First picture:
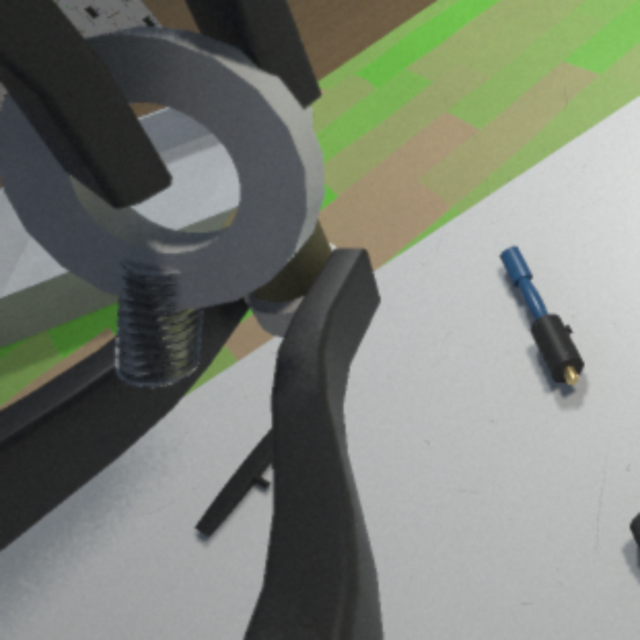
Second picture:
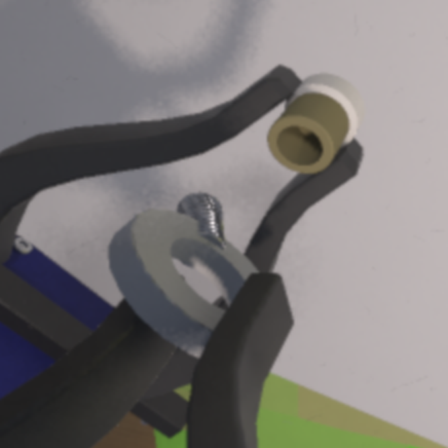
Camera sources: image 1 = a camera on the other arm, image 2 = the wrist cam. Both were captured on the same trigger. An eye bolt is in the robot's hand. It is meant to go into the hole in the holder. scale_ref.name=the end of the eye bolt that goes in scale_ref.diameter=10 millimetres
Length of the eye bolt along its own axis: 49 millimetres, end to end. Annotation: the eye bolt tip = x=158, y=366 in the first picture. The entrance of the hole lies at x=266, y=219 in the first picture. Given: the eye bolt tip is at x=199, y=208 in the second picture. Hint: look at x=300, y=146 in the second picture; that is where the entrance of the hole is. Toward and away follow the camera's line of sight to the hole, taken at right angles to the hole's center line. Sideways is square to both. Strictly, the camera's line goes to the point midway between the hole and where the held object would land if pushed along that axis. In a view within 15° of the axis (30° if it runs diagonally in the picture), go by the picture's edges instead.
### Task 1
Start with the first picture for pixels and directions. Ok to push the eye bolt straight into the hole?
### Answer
No. Swing the eye bolt's tail end 26° left and 5° closer to the camera, pivoting on its leading end. Move the eye bolt 22.8 mm right and 21.7 mm farther from the camera. Then guide it straight in.
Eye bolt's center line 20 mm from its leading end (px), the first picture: x=165, y=243
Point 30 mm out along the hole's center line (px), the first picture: x=197, y=80
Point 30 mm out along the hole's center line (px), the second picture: x=246, y=218
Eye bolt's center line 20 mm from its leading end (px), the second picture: x=201, y=255
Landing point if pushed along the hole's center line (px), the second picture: x=203, y=204
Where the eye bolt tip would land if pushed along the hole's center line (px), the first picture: x=164, y=374
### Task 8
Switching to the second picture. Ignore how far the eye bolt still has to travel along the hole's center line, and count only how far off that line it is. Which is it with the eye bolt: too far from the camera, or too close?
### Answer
Too far from the camera, 30.3 mm.
